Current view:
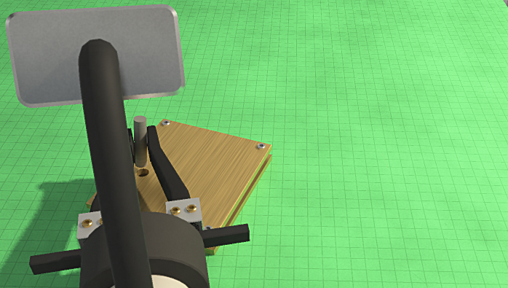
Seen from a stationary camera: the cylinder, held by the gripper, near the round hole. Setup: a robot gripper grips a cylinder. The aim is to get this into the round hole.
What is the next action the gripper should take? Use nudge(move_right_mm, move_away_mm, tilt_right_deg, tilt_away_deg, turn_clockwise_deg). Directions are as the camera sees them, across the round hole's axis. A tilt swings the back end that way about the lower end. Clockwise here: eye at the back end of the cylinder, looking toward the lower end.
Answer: nudge(-0.1, -1.7, -8, -3, 0)
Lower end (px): [141, 164]
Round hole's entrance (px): [142, 172]
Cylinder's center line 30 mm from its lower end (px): [140, 123]
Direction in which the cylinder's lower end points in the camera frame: [-0.15, 0.80, 0.58]
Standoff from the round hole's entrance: 5.7 mm
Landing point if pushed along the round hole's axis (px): [142, 170]
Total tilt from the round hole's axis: 9 deg
